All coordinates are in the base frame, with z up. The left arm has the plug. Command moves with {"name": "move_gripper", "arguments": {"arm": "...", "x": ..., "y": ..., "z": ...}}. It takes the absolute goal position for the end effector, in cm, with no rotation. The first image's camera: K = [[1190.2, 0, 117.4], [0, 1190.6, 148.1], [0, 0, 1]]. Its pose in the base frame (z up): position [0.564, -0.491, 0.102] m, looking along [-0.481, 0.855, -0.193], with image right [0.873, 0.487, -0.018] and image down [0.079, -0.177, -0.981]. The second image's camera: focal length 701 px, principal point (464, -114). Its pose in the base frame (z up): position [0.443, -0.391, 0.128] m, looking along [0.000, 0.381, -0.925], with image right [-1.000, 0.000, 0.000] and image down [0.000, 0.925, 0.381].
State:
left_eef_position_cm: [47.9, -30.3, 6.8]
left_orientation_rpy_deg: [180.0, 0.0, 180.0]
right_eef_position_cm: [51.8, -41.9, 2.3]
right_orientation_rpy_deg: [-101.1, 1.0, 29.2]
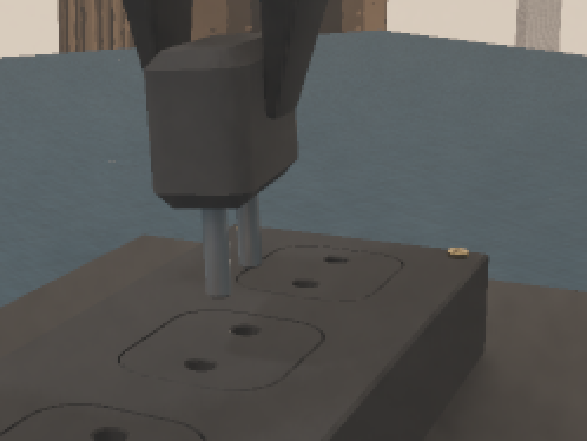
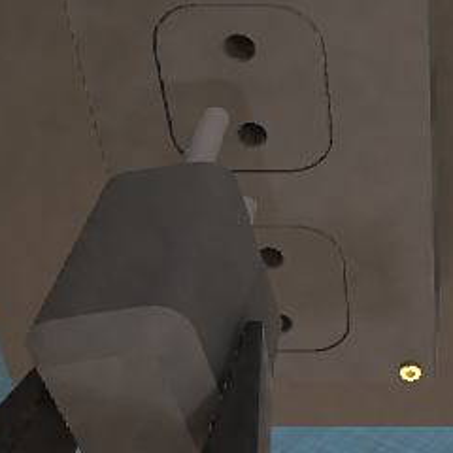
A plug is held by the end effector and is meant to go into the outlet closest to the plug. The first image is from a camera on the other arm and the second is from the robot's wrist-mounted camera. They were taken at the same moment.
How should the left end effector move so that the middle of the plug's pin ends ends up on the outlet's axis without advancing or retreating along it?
{"name": "move_gripper", "arguments": {"arm": "left", "x": 47.9, "y": -30.8, "z": 6.8}}

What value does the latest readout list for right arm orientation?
[-101.1, 1.0, 29.2]
